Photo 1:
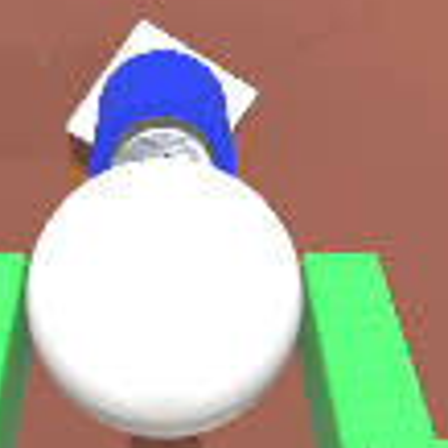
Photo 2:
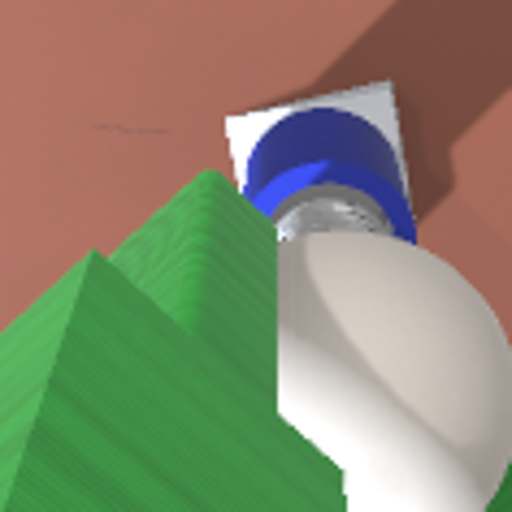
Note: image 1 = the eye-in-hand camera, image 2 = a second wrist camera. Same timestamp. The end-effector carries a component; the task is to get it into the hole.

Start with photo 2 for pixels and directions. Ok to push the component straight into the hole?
Yes. It's lined up and straight, so push it straight in.
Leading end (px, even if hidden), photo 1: (163, 174)
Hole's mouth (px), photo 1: (162, 166)
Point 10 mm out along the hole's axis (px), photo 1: (162, 192)
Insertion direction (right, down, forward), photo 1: [0.00, -0.47, 0.88]
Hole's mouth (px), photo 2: (328, 244)
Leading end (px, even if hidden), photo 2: (328, 254)
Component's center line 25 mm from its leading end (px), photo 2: (336, 344)
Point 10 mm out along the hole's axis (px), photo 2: (331, 276)
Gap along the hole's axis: 3.4 mm
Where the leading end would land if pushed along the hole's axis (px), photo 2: (327, 244)
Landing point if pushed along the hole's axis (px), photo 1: (163, 165)

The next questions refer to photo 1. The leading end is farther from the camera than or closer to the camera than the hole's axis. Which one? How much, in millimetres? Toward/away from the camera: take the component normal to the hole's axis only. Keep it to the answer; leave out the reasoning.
0.1 mm closer
